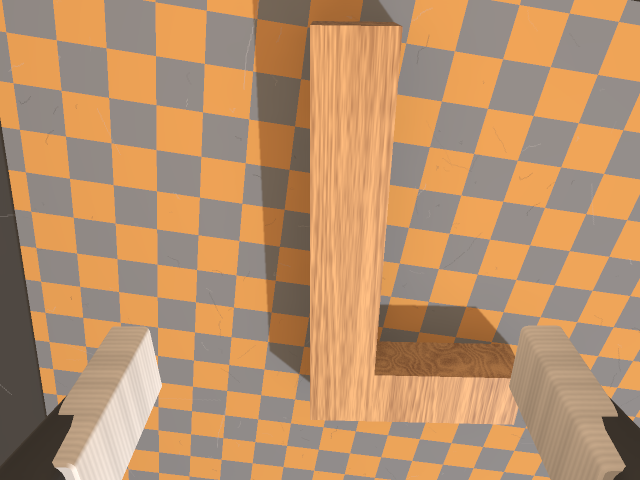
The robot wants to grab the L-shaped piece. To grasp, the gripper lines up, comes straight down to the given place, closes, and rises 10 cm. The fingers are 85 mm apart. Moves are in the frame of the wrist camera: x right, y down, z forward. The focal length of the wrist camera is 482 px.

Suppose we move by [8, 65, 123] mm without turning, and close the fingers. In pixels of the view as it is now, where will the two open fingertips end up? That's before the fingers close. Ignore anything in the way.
[257, 427] and [430, 428]

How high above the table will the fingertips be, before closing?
10 mm

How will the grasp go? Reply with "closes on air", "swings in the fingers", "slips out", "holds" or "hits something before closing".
closes on air
